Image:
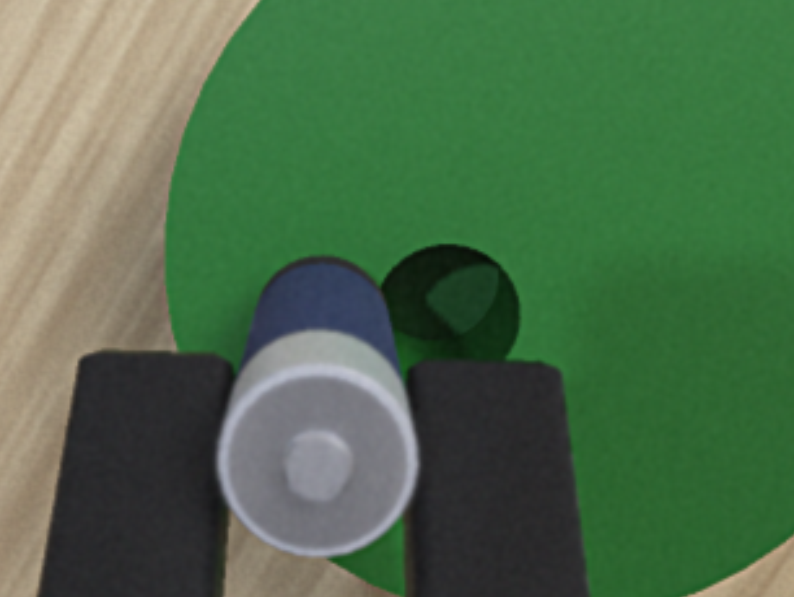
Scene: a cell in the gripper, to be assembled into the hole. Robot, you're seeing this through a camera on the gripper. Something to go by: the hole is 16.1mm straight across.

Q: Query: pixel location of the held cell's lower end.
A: (321, 320)
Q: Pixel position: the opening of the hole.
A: (446, 316)
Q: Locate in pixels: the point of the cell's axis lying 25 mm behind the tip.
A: (319, 377)
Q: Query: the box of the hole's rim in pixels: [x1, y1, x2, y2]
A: [373, 244, 520, 387]
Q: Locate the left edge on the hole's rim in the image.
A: (373, 316)
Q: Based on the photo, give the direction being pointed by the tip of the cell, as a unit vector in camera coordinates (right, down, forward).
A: [0.01, -0.14, 0.99]
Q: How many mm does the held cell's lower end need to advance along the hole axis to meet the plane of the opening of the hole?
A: Can't tell exactly when looking along the axis: roughly 0 to 6 mm. A look from the side would settle it.
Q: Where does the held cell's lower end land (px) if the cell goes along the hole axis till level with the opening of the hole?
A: (321, 314)
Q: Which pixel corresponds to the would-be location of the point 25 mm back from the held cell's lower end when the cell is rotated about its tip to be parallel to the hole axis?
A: (319, 387)
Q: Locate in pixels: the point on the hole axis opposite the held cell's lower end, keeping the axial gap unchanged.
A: (448, 321)
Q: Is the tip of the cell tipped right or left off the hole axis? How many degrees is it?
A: 0°
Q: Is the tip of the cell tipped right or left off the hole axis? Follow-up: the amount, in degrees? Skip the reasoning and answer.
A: 0°
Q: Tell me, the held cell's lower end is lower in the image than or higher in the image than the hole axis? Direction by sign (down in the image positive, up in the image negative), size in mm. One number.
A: -0.1
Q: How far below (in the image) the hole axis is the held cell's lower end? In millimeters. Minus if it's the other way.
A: -0.1
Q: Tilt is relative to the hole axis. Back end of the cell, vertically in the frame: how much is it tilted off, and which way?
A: 2°, up
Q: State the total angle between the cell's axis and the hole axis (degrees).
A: 2
